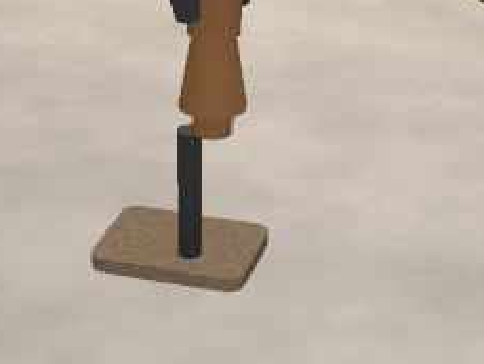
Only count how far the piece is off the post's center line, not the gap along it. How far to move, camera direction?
4 mm away from the camera.
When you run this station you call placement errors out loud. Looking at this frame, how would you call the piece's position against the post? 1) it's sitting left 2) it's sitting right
2
